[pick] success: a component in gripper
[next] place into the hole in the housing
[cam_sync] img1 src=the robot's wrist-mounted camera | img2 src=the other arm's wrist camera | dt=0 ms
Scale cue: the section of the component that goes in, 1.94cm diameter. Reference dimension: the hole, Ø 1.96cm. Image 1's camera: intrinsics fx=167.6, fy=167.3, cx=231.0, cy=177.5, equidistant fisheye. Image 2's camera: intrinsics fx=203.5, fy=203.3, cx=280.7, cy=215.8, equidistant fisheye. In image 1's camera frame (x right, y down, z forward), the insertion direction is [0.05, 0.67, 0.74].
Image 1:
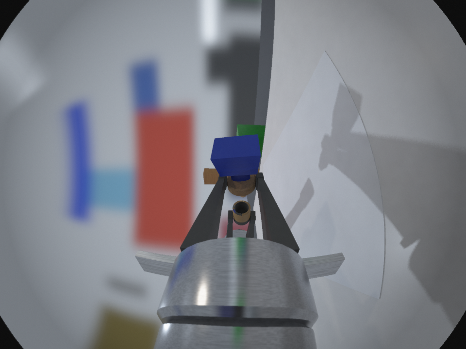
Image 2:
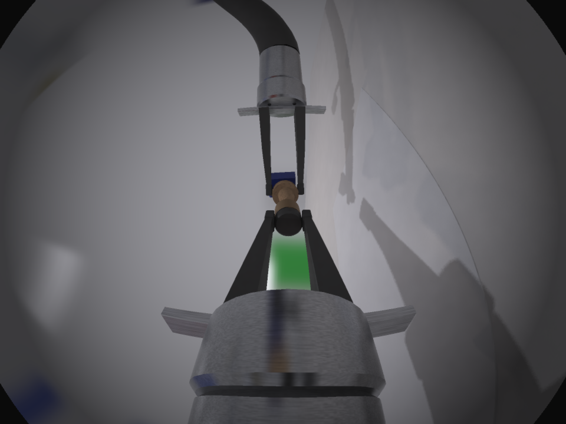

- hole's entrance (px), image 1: (241, 207)
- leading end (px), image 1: (243, 194)
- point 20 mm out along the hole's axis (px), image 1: (241, 199)
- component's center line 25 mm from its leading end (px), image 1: (241, 182)
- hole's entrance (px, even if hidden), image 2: (287, 210)
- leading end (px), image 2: (287, 200)
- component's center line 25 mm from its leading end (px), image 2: (285, 194)
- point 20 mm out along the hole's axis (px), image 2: (286, 203)
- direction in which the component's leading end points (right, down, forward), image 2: [0.11, 0.43, -0.90]
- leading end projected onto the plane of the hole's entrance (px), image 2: (289, 211)
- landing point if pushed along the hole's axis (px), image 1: (243, 207)
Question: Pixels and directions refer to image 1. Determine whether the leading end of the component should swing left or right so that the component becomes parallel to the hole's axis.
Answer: left
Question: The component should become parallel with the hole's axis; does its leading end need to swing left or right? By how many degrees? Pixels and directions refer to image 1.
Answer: 5° left
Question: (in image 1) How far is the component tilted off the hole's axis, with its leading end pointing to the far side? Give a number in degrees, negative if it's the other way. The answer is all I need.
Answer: 1
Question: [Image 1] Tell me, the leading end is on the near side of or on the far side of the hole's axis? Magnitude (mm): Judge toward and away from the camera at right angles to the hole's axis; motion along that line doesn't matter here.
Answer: 1 mm to the far side
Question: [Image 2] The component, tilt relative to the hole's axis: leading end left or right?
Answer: right
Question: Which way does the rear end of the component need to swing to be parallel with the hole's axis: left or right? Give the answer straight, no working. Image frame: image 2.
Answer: right
